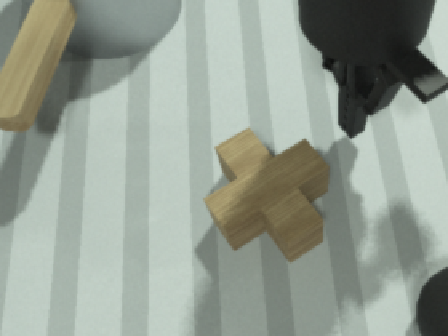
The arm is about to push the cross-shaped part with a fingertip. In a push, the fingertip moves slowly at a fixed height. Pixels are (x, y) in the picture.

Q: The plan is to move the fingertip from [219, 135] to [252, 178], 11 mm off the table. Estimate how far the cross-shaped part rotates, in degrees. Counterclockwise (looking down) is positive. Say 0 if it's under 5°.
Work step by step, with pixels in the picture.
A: In the picture, it goes mostly down.
The center of mass is at [269, 195].
The push's line passes through the center of mass.
Pushing down, through the center of mass, slides it with almost no turn.
Answer: 0
